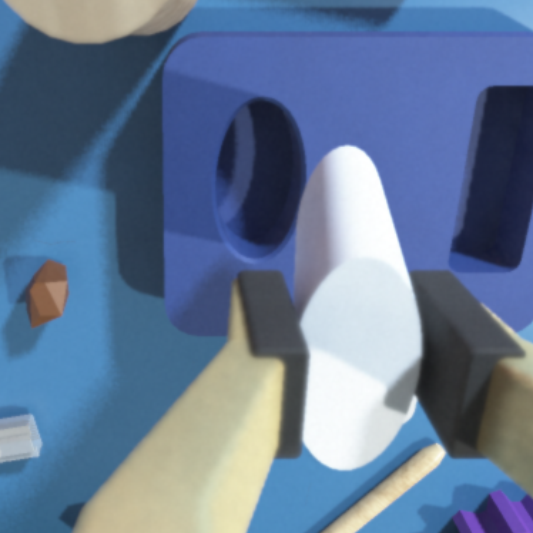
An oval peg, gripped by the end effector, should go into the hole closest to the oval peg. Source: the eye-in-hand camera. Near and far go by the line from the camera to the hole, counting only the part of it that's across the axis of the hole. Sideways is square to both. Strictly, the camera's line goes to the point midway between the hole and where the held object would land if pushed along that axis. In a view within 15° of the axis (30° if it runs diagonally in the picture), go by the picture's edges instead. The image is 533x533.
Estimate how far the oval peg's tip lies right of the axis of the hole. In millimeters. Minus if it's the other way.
+11.2
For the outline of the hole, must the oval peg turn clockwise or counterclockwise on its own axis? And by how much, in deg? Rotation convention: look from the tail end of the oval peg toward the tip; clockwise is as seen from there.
0°
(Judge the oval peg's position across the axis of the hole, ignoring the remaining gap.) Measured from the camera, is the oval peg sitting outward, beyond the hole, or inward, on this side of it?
Outward
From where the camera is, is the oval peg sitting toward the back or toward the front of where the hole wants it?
back
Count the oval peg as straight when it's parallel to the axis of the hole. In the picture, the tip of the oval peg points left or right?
right
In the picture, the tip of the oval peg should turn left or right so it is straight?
left
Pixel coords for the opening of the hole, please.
[258, 184]
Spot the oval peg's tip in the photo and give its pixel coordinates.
[338, 230]
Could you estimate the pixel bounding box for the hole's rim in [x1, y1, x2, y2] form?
[215, 102, 302, 259]
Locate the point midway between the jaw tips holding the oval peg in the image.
[339, 317]
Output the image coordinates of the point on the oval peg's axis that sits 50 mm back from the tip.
[350, 342]
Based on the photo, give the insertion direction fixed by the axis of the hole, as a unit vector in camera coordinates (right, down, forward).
[0.00, -0.45, 0.90]
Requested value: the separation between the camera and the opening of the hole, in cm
18.1 cm
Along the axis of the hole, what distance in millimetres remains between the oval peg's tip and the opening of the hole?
24.7 mm
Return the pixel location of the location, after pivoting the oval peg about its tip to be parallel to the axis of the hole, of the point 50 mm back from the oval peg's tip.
[402, 330]
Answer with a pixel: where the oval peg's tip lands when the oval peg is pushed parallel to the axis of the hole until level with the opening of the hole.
[319, 199]
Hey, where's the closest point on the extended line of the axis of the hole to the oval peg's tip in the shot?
[269, 213]
